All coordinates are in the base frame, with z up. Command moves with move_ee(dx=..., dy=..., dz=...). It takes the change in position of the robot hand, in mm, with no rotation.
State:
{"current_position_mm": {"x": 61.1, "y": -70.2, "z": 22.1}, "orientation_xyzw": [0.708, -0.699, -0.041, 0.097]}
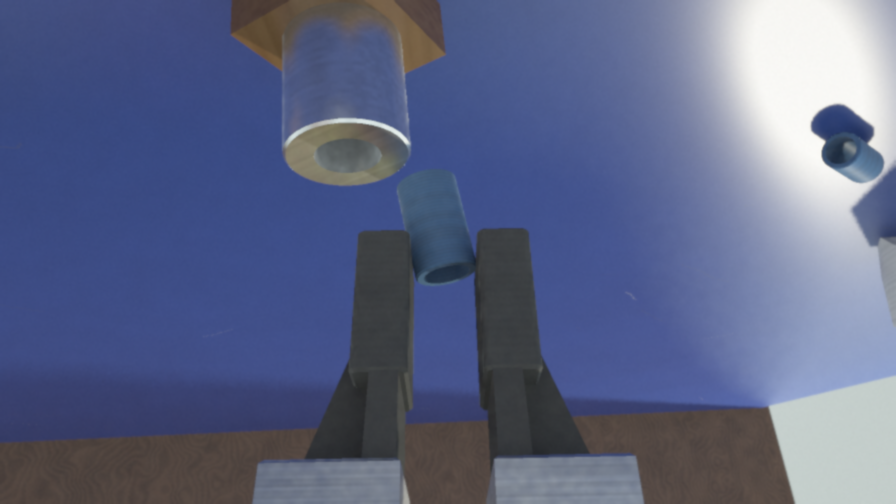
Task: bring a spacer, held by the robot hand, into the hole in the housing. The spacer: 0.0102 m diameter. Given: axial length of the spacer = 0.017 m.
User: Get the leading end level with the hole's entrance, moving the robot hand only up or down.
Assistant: move_ee(dx=0.0, dy=0.0, dz=-0.7)
